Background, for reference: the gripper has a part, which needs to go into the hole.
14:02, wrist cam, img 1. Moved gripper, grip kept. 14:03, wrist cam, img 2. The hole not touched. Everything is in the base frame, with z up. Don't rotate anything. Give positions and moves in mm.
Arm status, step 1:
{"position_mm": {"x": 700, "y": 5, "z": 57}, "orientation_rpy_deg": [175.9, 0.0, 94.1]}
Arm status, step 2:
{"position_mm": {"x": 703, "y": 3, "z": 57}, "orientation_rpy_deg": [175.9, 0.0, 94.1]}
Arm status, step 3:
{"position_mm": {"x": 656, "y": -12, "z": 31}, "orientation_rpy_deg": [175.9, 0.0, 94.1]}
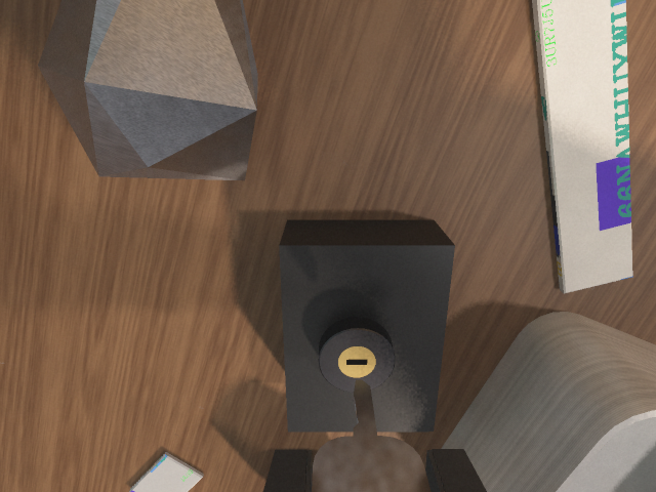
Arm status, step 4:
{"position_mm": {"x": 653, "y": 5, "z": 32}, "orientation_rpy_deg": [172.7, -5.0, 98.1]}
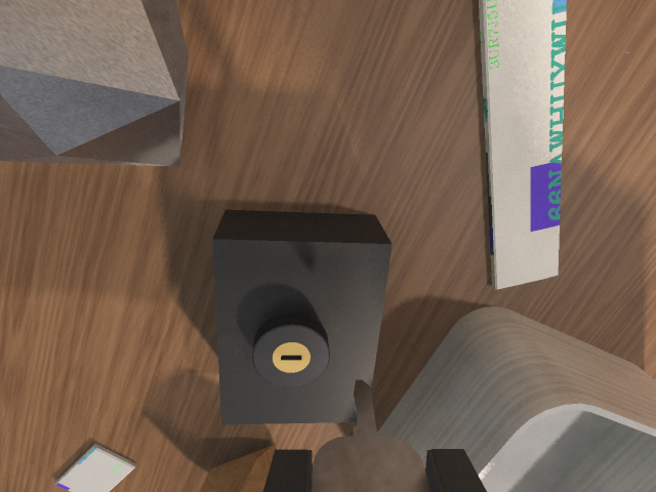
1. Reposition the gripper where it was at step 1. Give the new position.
{"x": 700, "y": 5, "z": 57}
